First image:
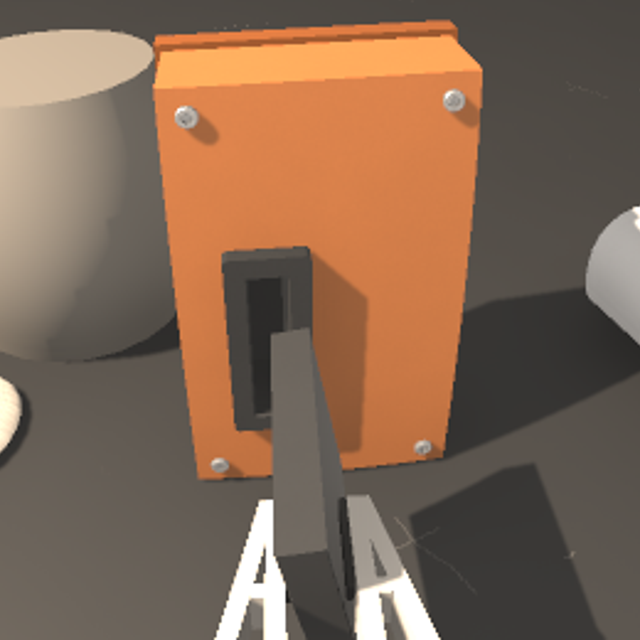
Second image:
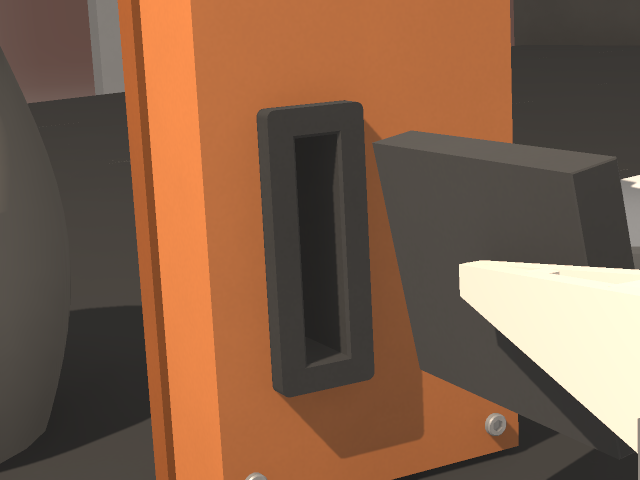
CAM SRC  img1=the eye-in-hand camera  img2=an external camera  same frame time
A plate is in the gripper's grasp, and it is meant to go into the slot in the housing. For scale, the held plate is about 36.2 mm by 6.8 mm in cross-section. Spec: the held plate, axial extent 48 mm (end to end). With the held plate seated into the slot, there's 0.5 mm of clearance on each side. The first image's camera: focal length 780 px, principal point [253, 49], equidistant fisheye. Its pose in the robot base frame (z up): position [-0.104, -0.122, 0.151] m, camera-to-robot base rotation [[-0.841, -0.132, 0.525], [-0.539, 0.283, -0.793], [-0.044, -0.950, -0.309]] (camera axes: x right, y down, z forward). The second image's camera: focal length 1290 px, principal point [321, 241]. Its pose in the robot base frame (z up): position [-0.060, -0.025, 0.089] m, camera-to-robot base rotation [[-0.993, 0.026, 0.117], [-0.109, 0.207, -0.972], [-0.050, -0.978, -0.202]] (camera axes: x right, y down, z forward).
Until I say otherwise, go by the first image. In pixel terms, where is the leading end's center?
[308, 403]

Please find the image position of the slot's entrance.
[270, 352]

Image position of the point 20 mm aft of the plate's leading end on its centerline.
[314, 482]

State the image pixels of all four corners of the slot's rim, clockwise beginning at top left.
[247, 280], [287, 278], [291, 413], [256, 415]

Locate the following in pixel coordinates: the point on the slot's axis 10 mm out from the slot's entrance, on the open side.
[274, 384]

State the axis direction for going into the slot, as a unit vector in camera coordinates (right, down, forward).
[-0.04, -0.31, 0.95]

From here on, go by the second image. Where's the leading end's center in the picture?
[415, 251]

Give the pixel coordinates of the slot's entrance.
[323, 250]

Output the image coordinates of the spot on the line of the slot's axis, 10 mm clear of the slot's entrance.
[354, 260]

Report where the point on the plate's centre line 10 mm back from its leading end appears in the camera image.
[449, 261]

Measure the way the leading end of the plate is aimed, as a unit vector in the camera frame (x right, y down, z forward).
[-0.44, -0.14, 0.89]

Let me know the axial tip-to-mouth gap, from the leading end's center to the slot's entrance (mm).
18

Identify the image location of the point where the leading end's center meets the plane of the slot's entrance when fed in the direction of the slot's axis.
[353, 233]

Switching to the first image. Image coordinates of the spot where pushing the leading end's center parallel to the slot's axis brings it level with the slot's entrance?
[299, 342]

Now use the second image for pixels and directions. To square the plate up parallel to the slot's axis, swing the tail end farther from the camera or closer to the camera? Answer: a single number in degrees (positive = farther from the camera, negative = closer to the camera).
3

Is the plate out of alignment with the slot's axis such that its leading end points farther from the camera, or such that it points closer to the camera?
farther

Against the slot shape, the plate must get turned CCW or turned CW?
CW

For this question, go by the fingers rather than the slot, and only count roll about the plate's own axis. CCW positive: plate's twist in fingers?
+10°

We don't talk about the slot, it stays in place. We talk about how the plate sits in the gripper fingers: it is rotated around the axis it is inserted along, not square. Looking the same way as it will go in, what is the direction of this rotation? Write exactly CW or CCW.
CCW

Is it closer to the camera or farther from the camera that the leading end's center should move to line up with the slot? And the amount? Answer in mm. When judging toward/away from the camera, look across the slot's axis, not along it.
5 mm closer
